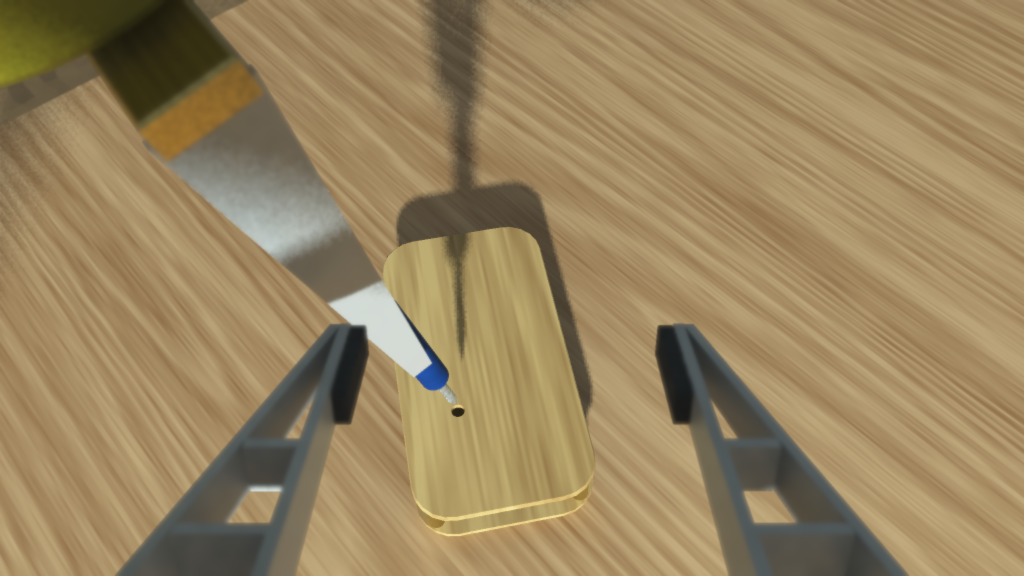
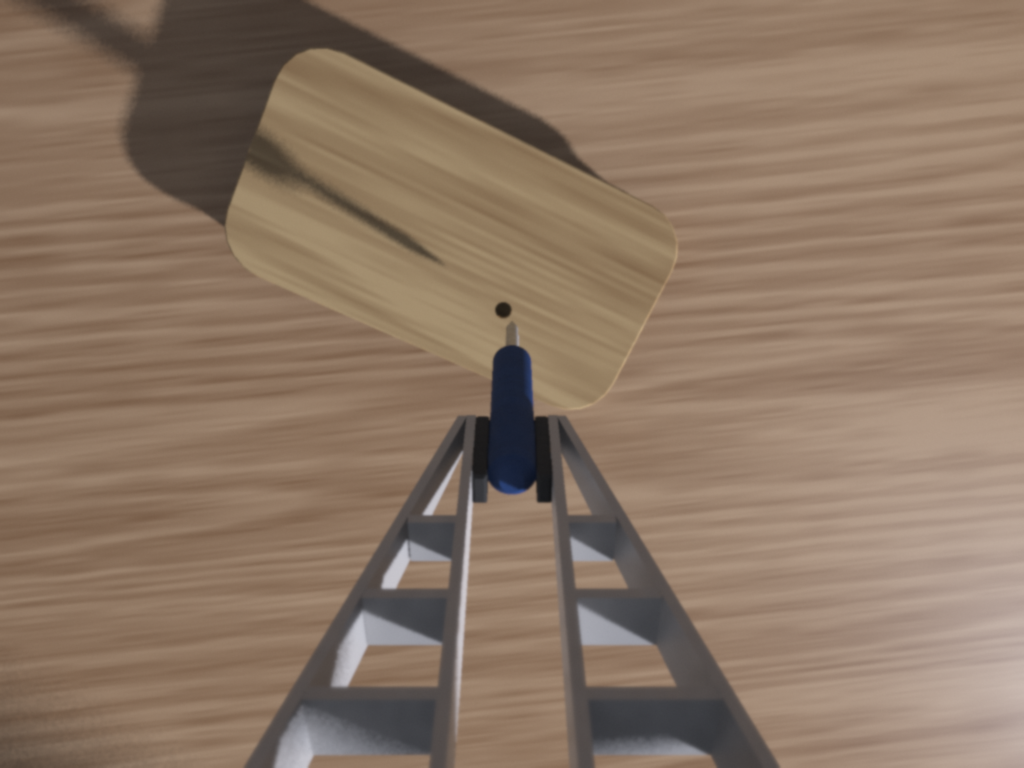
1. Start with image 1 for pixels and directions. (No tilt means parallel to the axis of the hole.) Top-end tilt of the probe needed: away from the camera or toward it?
The top end needs tilting 4° away from the camera.
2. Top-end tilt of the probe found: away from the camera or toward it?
The top end is tilted 4° toward the camera.
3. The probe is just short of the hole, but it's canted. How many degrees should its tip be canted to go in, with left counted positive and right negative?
+13°
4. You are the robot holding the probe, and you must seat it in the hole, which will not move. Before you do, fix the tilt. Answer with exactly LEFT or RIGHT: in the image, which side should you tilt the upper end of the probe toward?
RIGHT
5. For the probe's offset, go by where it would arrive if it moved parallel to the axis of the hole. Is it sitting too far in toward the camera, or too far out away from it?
Too far in toward the camera
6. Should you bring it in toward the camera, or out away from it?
Out away from it
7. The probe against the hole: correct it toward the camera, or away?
away
